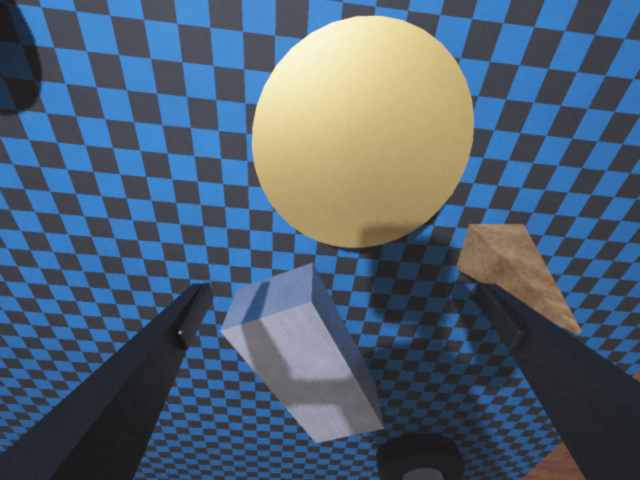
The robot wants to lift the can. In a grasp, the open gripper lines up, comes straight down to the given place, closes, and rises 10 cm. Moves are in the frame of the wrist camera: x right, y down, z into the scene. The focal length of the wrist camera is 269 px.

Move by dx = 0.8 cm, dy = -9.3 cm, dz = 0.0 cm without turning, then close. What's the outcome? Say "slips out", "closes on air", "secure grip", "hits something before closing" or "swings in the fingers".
slips out

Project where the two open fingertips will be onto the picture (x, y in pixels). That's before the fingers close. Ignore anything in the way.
(230, 62) and (493, 62)

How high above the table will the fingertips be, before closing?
1.2 cm

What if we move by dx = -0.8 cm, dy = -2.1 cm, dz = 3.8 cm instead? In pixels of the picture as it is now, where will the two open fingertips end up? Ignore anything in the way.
(224, 239) and (419, 239)

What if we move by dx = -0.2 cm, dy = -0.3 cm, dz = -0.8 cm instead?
(198, 286) and (481, 286)
